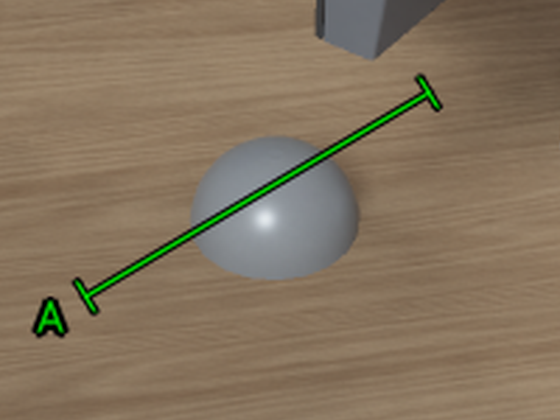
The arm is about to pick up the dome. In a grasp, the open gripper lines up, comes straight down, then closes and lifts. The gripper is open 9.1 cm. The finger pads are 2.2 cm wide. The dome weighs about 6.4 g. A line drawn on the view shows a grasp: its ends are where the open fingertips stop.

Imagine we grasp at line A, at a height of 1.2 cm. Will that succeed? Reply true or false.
false
